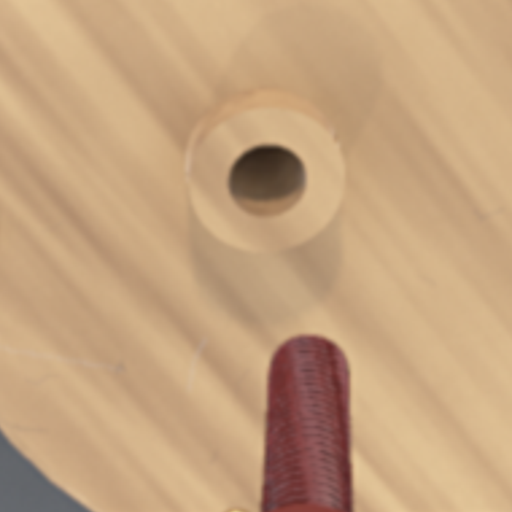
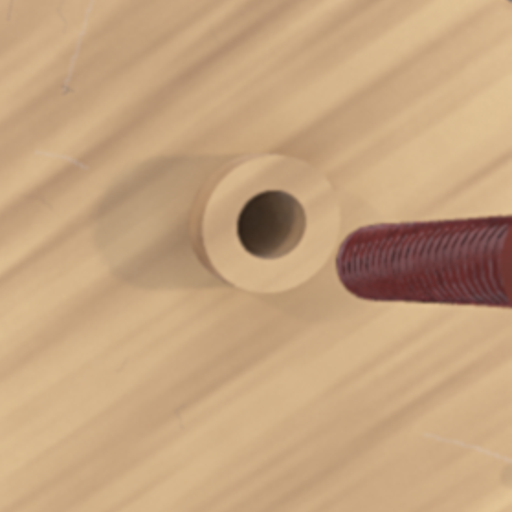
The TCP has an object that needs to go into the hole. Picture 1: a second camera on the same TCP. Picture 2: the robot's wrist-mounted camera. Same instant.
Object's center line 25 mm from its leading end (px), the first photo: (307, 511)
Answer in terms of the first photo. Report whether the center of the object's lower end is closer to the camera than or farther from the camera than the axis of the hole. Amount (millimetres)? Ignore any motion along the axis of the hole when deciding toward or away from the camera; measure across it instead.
Farther, 3.2 mm
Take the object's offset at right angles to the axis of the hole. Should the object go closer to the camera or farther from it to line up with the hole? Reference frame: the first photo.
Closer
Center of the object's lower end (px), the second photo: (371, 262)
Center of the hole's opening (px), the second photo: (271, 224)
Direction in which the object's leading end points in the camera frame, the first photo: [0.00, -0.29, 0.96]
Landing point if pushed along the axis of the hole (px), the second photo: (246, 227)
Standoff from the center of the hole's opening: 36.9 mm
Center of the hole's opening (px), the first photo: (267, 180)
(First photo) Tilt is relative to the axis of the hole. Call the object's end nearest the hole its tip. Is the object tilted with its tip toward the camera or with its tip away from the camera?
It's tilted 3° with its tip away from the camera.
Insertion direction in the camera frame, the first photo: [-0.12, -0.31, 0.94]
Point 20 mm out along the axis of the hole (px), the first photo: (286, 260)
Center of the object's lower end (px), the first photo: (309, 369)
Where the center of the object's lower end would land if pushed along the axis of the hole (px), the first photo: (270, 206)
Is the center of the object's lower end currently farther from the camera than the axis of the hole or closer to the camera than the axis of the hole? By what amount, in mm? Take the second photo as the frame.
Closer, 3.0 mm
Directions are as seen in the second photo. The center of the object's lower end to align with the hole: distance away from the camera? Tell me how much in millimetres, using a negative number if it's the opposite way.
3.0
